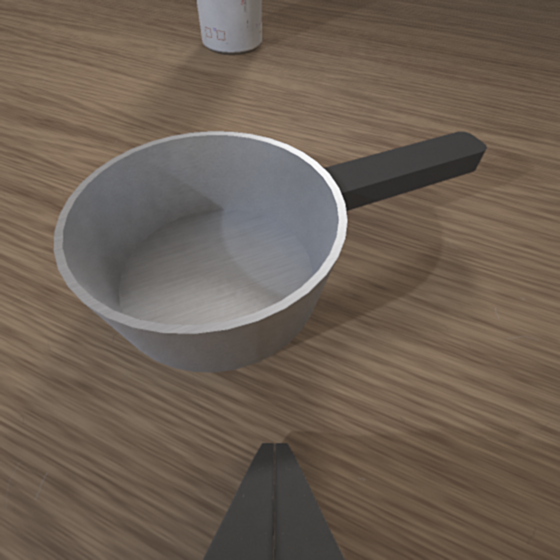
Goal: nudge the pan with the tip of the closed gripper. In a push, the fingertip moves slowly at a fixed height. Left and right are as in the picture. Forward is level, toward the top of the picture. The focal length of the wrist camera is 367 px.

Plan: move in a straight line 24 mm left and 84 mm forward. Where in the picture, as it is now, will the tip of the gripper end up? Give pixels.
[232, 284]

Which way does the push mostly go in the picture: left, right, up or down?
up

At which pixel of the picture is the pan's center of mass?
[226, 251]

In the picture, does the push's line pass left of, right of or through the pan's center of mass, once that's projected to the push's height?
Through it

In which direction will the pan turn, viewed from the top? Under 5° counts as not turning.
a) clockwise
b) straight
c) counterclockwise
b

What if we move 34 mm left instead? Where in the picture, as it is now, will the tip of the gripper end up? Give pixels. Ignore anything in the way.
[190, 449]

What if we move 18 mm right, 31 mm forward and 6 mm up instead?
[316, 371]
